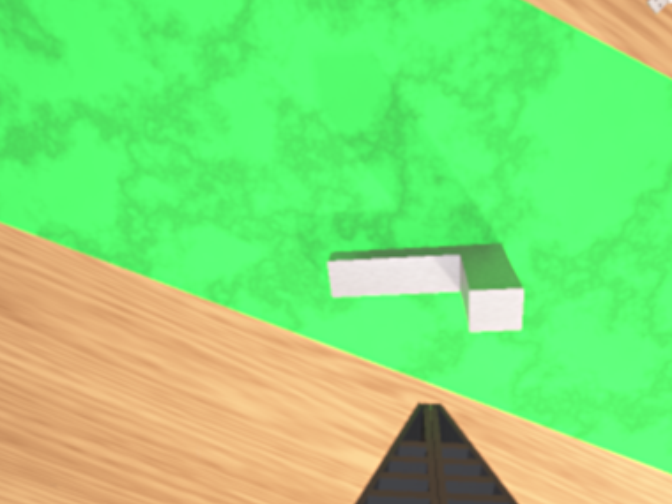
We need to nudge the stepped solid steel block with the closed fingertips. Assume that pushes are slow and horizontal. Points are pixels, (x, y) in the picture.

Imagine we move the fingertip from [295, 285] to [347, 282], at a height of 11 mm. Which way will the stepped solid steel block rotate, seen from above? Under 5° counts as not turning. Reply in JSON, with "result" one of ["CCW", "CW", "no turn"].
{"result": "no turn"}
